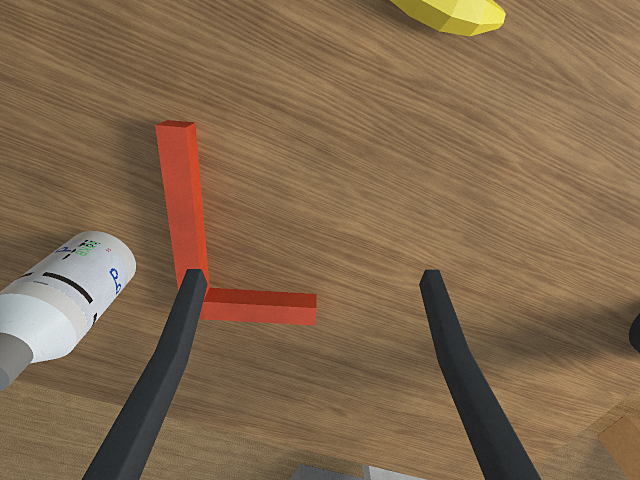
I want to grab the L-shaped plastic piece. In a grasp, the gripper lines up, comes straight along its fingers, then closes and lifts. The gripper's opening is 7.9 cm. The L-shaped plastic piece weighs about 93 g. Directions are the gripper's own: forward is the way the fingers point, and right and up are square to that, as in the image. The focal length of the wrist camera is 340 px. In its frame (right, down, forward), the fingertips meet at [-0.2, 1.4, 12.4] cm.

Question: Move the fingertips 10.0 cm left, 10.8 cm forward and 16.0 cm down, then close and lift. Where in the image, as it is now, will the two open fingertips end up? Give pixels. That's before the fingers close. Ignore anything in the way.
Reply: [162, 281] and [248, 281]

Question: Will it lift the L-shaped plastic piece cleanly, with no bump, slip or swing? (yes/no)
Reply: no

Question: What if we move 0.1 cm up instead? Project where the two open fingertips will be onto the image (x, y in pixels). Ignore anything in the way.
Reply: [204, 275] and [422, 275]

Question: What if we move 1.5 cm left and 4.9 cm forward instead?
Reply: [194, 188] and [366, 189]

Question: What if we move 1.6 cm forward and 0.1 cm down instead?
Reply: [214, 245] and [413, 246]
